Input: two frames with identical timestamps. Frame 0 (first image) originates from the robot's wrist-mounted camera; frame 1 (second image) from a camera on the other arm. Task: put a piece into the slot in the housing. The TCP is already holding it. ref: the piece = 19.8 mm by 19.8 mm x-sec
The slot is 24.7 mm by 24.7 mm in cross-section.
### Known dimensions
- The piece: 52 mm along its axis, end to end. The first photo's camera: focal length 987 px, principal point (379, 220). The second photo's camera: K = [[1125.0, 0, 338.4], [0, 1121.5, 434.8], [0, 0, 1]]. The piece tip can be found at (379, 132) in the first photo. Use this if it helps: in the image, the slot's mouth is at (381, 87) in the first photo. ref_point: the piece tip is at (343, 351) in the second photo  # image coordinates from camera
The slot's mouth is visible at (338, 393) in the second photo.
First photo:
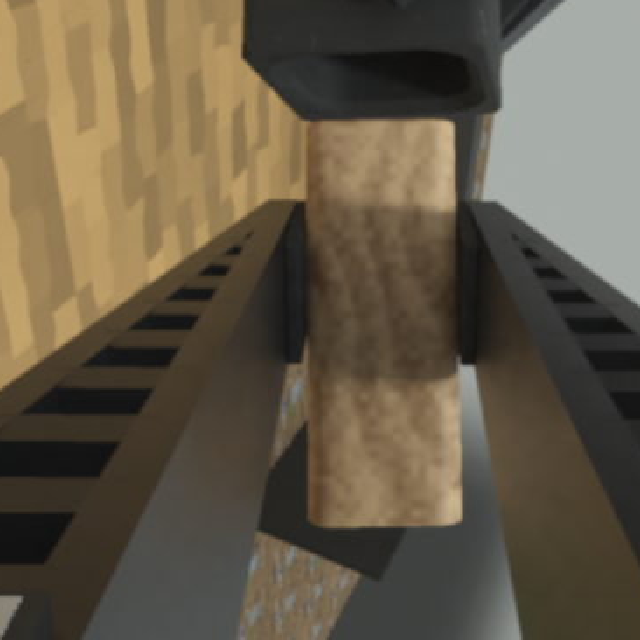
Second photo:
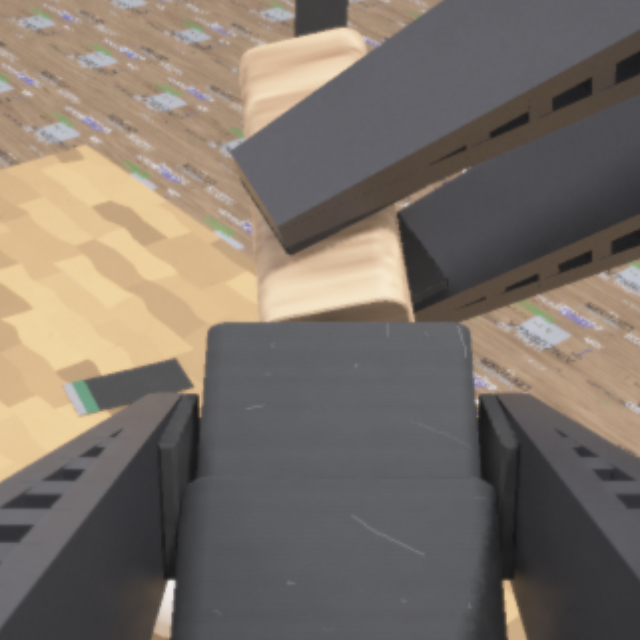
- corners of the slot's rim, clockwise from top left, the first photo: (272, 63), (458, 52), (476, 108), (318, 115)
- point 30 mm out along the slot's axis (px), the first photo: (379, 298)
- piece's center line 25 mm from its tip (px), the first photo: (382, 311)
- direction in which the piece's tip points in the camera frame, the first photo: [-0.01, -1.00, 0.08]
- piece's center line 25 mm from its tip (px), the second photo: (326, 213)
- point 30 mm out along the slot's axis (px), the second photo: (338, 221)
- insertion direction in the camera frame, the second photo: [0.00, 0.86, -0.51]
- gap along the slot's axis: 6.8 mm
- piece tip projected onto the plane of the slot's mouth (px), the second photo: (343, 393)
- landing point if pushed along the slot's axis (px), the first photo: (380, 86)
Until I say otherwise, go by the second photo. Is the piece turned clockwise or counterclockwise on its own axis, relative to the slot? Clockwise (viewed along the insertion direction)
clockwise
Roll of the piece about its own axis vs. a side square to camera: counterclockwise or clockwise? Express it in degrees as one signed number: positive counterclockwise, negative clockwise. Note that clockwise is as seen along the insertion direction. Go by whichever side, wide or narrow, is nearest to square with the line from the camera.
-7
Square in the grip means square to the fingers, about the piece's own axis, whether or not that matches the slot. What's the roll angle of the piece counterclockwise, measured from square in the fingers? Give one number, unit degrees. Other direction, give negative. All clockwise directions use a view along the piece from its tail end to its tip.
0
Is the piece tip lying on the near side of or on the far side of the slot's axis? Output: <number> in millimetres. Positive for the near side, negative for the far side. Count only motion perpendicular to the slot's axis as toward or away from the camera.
-0.1
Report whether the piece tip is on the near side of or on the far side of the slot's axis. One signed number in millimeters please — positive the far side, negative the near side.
0.1
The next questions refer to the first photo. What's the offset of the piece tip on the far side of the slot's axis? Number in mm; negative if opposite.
-0.6
